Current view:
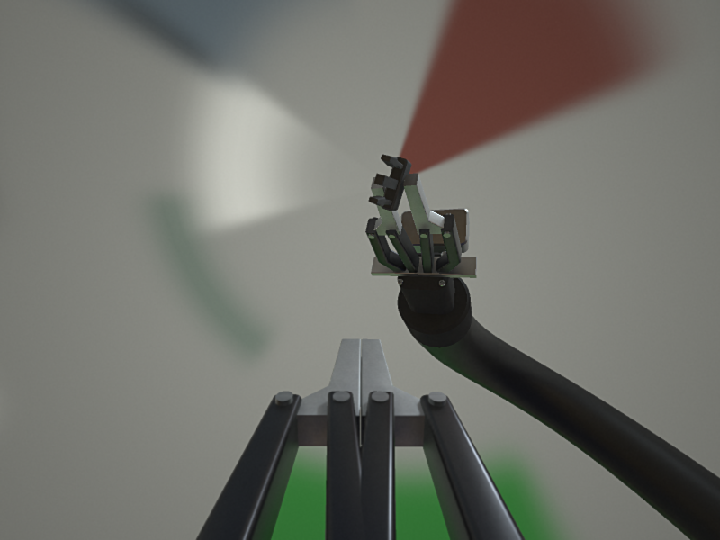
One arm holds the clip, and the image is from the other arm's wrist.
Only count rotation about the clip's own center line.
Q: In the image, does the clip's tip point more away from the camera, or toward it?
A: Toward

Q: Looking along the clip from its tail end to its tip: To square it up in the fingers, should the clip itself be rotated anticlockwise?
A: No

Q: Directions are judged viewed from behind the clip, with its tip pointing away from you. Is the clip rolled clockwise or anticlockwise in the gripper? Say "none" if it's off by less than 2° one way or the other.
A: Anticlockwise

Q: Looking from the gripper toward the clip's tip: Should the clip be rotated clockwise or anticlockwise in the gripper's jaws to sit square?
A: Clockwise
